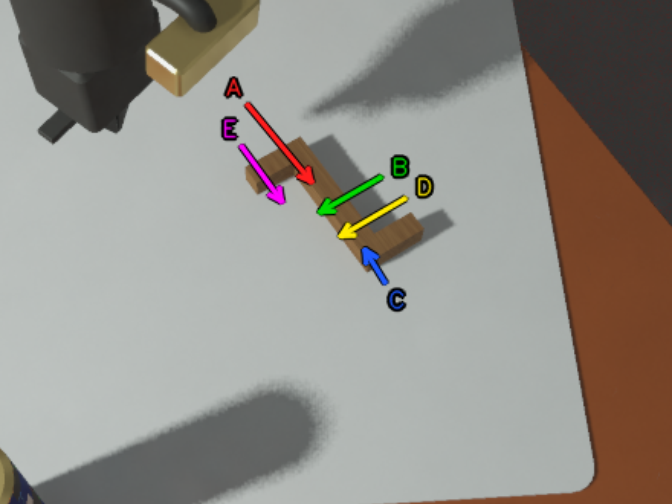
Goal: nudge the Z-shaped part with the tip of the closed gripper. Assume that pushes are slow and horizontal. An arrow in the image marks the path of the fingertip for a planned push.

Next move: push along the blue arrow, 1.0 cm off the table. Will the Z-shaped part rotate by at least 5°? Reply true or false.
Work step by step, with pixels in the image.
The push goes from [385, 282] to [364, 249].
In the image, it goes mostly up.
The center of mass is at [333, 203].
The push's line passes through the center of mass.
Pushing up, through the center of mass, slides it with almost no turn.
Answer: false
